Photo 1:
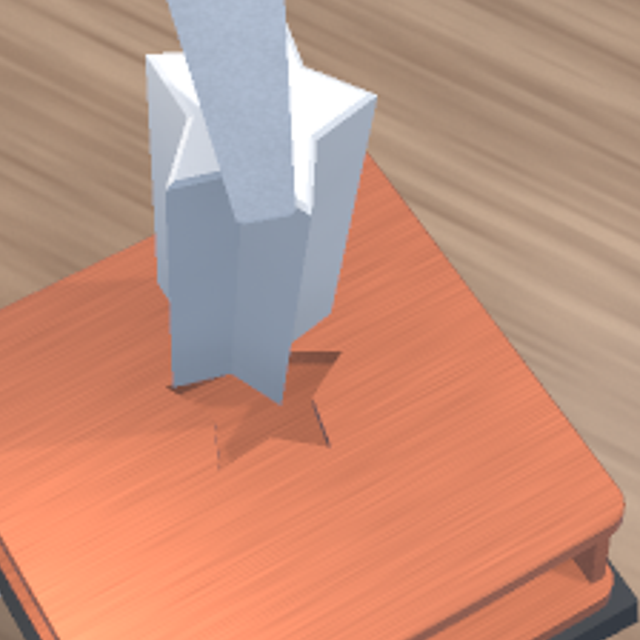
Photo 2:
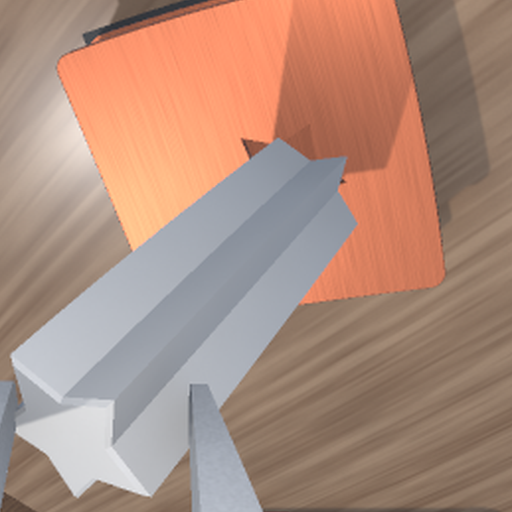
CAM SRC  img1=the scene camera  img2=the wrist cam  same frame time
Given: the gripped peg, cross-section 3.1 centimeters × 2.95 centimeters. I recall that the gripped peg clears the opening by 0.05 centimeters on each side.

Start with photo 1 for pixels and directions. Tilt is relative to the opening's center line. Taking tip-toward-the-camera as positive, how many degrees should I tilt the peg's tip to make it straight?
17 degrees
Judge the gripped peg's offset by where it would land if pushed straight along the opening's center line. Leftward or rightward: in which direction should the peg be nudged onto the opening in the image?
Rightward
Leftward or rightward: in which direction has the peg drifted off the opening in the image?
Leftward
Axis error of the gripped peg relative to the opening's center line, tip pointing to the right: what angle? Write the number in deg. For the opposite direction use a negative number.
-3
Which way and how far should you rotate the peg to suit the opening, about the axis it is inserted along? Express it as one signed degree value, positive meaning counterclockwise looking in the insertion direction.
+21°
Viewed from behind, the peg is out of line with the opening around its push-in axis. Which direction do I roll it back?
Counterclockwise
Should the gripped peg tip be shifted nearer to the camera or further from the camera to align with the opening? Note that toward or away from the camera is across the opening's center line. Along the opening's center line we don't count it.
Nearer
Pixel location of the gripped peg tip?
(239, 326)
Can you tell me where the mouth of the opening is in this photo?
(260, 393)
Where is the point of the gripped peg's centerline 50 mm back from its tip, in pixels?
(246, 238)
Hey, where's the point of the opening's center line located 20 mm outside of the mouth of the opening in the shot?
(252, 333)
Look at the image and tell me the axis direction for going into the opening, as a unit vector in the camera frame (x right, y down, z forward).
[-0.01, 0.53, 0.85]
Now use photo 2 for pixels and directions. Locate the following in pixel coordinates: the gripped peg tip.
(307, 189)
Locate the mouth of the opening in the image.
(287, 175)
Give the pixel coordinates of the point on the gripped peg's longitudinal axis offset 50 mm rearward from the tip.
(224, 274)
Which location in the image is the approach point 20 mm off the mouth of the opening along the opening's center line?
(282, 201)
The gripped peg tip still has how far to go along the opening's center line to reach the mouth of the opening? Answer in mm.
13.3 mm
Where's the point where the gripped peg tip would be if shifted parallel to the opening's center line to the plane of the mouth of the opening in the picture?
(309, 172)
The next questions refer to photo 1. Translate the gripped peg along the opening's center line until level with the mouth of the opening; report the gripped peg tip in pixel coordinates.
(245, 365)
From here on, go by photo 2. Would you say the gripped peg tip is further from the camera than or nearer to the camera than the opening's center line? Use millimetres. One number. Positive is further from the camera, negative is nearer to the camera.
-2.0
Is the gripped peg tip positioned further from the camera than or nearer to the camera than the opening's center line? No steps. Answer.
Nearer
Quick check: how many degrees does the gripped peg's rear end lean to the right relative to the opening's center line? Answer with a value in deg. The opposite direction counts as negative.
-17
